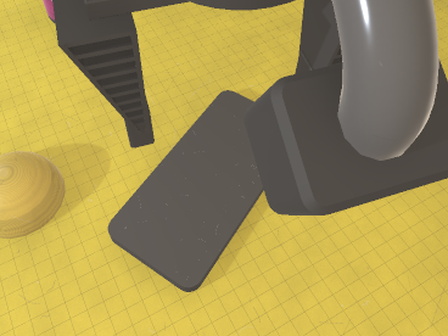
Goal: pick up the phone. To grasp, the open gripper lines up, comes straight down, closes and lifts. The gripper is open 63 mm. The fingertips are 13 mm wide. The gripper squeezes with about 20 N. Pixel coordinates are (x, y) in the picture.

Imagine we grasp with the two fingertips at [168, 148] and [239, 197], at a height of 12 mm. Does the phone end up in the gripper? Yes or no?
No
